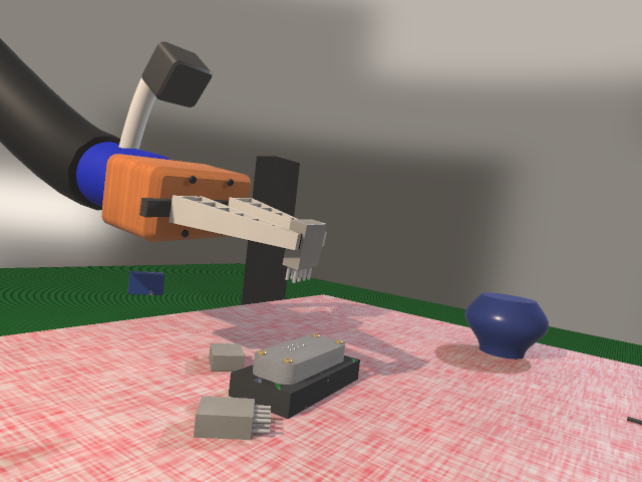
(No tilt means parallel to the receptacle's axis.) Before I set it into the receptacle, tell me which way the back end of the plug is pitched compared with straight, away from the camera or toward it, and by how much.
Toward the camera by 8°

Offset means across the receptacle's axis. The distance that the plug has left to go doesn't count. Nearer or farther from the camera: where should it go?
farther

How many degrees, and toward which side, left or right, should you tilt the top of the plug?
5 degrees, left

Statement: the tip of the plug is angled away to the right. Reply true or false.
false

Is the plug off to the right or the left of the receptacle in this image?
The left
